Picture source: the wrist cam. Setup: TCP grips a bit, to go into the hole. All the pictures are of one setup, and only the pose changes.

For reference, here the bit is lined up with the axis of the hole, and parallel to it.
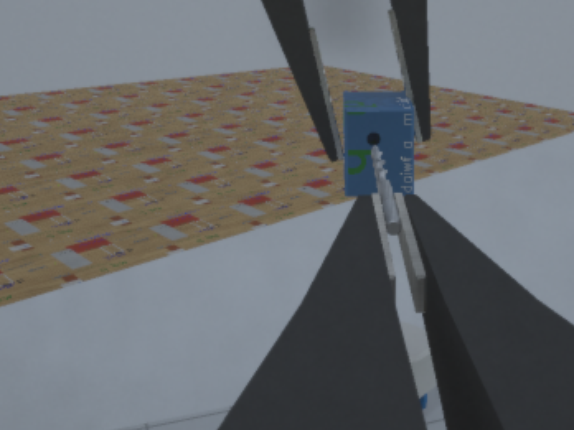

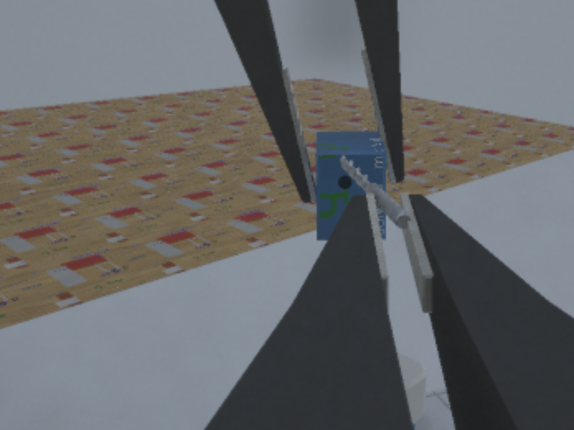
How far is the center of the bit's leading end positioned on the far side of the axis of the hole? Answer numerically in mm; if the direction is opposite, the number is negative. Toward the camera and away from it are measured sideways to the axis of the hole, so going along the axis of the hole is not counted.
-9.1

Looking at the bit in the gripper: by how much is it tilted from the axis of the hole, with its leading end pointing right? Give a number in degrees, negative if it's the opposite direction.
-11

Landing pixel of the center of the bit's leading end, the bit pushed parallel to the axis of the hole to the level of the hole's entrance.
[343, 151]

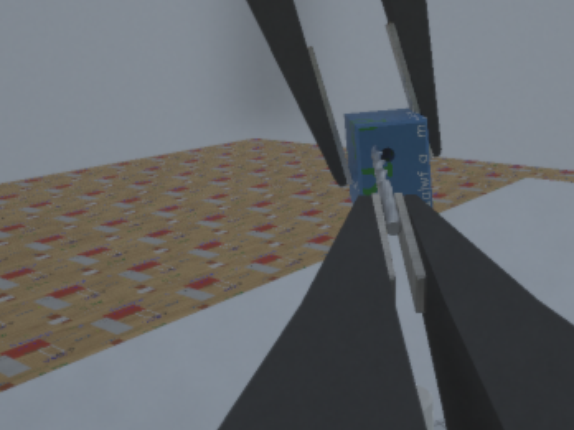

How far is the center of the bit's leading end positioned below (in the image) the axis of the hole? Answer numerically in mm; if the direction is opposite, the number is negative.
-1.4

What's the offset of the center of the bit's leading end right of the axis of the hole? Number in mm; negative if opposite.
-3.2

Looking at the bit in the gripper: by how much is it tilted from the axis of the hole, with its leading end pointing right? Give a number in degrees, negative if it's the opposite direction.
6

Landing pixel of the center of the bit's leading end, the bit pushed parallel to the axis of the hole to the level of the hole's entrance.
[375, 150]

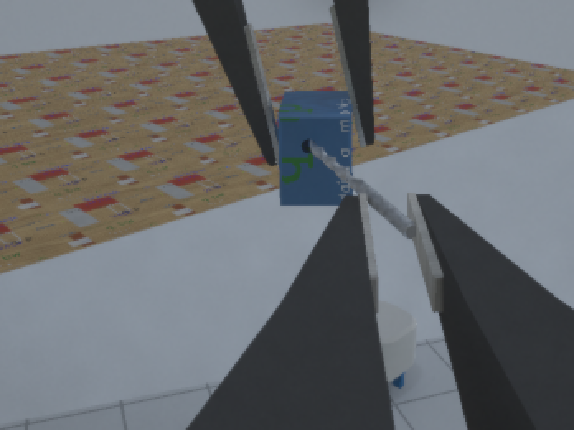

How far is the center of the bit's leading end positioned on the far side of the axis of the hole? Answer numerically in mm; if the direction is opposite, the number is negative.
-1.5

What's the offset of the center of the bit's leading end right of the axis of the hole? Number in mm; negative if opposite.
0.8

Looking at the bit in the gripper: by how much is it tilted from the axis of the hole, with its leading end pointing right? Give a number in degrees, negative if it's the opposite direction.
-23

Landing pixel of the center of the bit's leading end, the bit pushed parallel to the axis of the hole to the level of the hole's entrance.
[312, 141]
